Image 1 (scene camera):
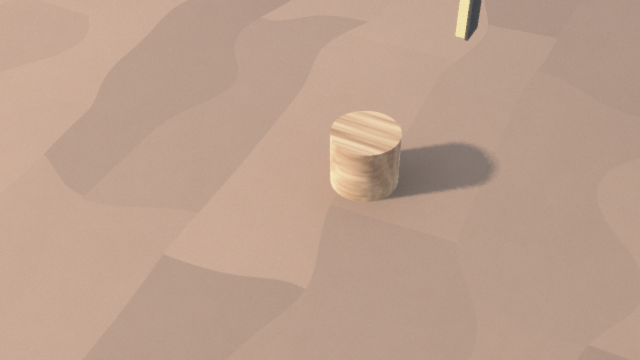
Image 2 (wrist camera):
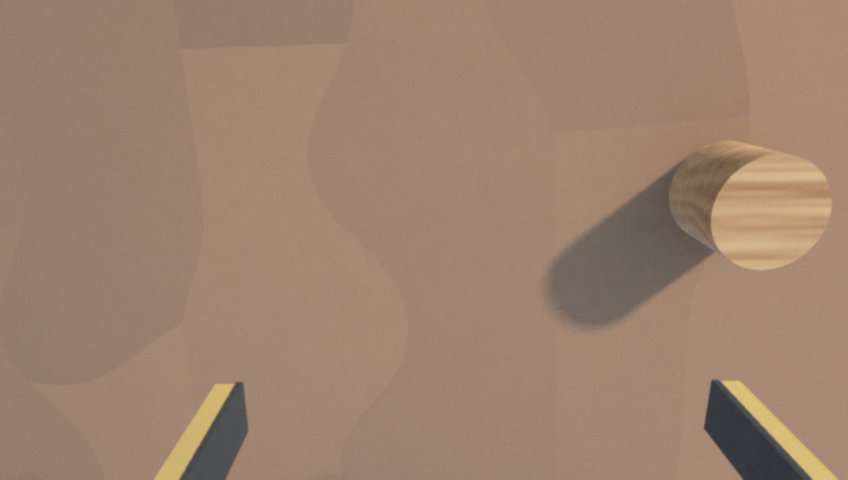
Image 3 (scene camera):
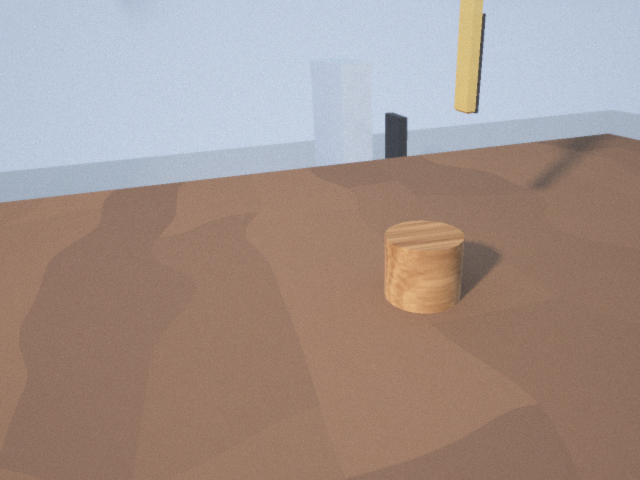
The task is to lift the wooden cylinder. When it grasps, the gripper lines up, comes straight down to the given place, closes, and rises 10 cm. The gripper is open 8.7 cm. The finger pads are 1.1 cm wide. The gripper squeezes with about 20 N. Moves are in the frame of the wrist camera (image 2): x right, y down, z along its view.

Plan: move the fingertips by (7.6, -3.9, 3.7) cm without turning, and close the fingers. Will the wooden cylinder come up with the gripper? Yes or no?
Yes

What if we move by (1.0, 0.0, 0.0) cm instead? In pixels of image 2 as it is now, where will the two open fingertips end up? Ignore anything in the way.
(301, 406) and (761, 403)

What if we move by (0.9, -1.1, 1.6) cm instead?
(310, 334) and (712, 332)
